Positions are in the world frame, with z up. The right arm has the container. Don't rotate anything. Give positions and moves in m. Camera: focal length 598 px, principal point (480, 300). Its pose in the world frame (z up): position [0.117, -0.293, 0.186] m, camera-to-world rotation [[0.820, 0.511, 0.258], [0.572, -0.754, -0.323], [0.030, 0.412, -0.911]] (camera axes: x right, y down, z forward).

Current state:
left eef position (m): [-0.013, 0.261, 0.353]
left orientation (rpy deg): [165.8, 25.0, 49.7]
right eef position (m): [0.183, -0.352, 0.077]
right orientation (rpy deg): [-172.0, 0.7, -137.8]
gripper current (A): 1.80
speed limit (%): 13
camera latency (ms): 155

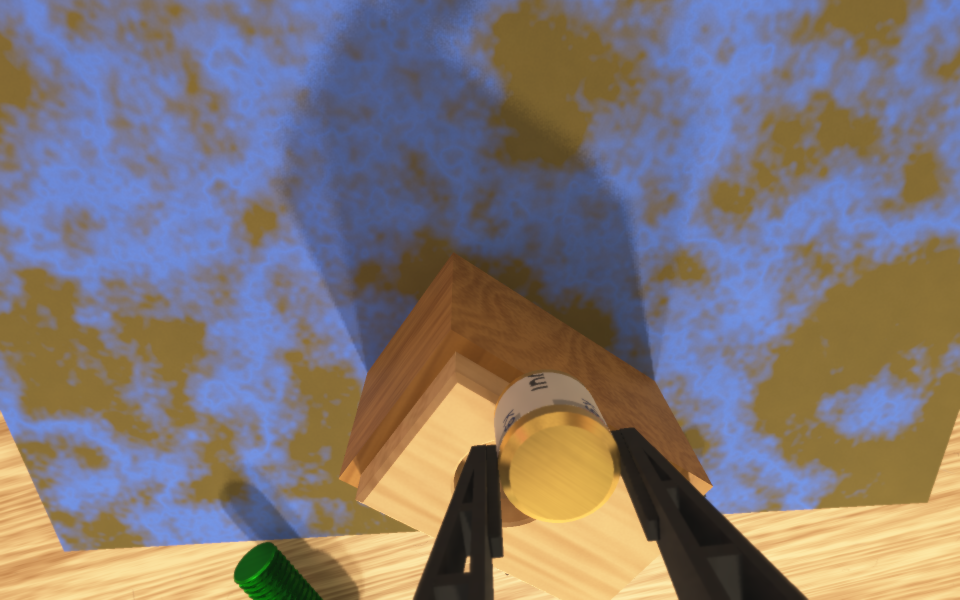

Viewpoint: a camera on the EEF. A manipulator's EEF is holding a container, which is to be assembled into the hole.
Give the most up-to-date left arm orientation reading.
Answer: [165.8, 25.0, 49.7]
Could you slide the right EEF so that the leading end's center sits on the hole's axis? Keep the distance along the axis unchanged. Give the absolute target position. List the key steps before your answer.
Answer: Now at [0.183, -0.352, 0.077]
Move by [0.007, -0.025, 0.000]
x: 0.183 + 0.007 = 0.190
y: -0.352 - 0.025 = -0.377
z: 0.077 + 0.000 = 0.077
=> [0.190, -0.377, 0.077]
